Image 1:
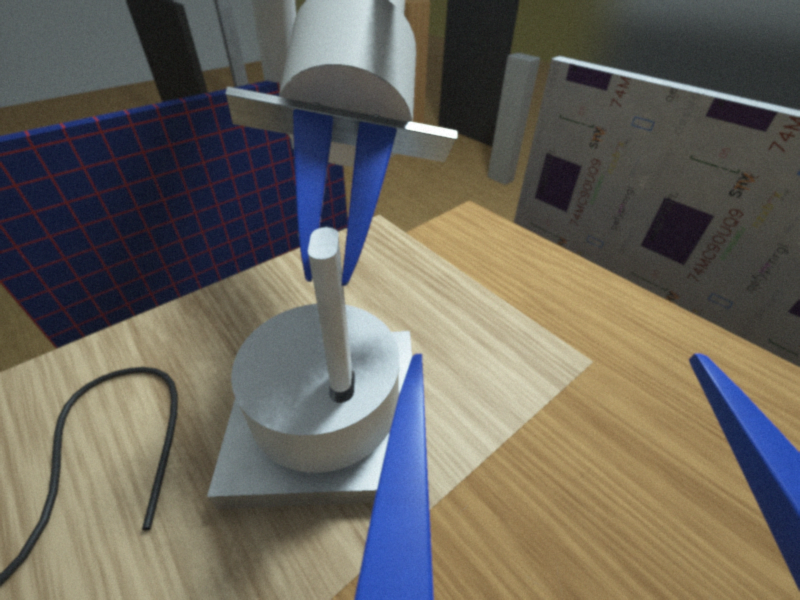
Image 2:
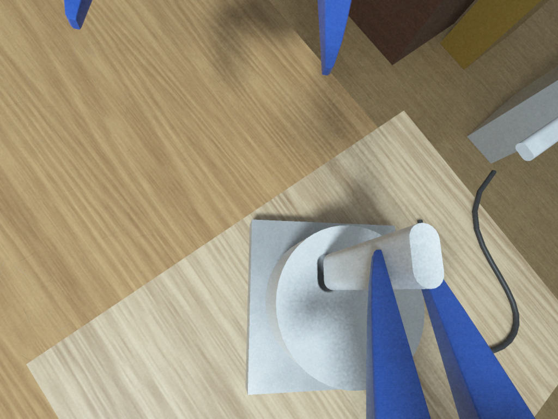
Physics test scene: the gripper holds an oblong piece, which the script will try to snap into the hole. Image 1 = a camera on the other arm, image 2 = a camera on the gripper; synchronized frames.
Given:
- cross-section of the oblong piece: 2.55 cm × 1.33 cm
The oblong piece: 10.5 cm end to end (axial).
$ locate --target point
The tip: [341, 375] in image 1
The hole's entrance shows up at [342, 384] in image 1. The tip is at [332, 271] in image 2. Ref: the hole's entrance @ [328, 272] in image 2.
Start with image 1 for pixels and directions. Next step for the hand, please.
It's lined up and straight, so slide it straight in.
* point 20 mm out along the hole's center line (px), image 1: [339, 365]
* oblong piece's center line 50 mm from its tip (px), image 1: [334, 321]
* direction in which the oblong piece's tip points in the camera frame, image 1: [-0.02, 0.73, 0.68]
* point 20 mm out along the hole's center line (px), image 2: [338, 270]
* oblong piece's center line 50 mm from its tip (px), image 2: [364, 266]
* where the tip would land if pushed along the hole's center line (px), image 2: [328, 272]
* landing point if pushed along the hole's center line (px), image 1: [342, 384]
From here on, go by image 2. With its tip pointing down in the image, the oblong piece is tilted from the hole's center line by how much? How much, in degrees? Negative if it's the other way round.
0
